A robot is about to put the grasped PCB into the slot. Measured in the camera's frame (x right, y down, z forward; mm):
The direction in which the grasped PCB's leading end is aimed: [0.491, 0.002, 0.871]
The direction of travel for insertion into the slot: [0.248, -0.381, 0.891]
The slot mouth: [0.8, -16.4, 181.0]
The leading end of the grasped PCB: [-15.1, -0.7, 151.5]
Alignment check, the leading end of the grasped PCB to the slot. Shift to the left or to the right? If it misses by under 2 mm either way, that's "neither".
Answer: Right
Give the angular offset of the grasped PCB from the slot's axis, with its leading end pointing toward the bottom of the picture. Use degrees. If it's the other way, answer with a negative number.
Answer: 20
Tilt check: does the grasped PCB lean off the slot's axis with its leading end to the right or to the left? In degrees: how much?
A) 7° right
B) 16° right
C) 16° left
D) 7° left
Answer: B
